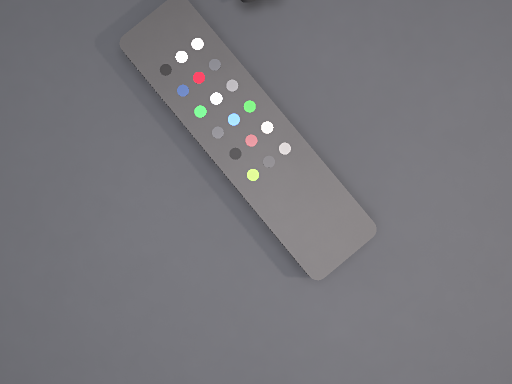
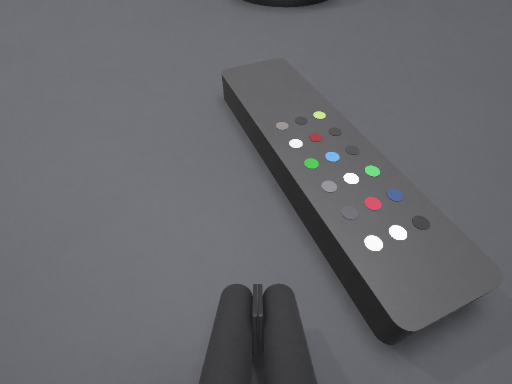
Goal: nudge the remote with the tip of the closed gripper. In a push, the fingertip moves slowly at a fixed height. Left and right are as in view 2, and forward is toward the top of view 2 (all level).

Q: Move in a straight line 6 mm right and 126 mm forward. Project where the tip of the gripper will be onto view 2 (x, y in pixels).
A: (266, 101)

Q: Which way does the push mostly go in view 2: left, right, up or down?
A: up

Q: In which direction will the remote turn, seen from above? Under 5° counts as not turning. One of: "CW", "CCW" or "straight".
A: CW

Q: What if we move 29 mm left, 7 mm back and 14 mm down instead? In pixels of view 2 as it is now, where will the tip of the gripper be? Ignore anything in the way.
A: (183, 330)
